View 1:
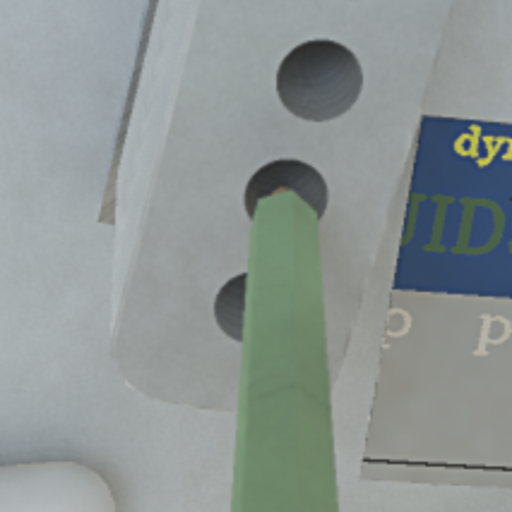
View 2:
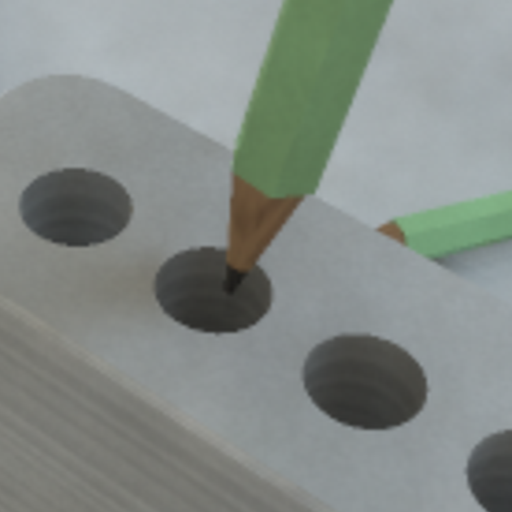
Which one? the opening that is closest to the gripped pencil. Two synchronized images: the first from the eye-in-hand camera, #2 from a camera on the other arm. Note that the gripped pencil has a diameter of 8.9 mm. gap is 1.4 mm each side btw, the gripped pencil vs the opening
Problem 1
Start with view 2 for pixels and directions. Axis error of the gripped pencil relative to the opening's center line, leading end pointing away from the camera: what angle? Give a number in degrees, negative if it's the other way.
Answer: -3
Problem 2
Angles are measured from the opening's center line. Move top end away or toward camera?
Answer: toward
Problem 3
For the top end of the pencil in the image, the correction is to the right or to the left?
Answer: left
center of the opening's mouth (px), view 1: [286, 197]
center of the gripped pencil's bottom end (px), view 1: [283, 188]
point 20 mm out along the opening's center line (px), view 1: [299, 262]
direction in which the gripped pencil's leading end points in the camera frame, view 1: [0.00, -0.28, 0.96]
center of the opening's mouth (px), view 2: [213, 289]
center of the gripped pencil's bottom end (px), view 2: [229, 290]
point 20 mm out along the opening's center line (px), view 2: [237, 126]
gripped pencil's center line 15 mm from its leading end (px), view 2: [273, 171]
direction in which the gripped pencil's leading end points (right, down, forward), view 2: [-0.20, 0.65, 0.73]
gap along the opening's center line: 0.2 mm
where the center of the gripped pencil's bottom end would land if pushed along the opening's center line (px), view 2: [229, 291]
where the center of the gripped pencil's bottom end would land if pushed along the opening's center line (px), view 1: [283, 188]
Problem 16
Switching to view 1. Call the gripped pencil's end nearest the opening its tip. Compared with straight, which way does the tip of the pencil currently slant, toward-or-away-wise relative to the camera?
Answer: Away from the camera
